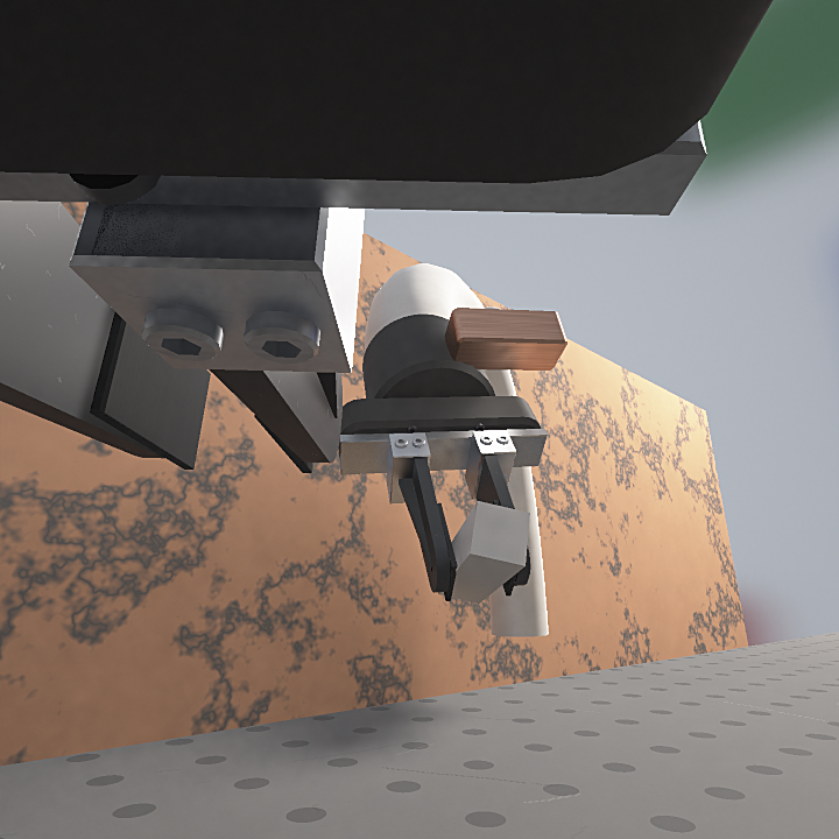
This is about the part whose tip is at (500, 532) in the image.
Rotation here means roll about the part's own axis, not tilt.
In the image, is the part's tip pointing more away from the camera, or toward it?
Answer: Toward
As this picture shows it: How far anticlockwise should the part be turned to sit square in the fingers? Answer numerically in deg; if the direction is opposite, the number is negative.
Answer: 17
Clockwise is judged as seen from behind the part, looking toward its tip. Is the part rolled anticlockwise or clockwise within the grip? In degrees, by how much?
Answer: 17° anticlockwise
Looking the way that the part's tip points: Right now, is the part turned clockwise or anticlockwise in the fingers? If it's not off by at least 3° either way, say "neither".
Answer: Anticlockwise
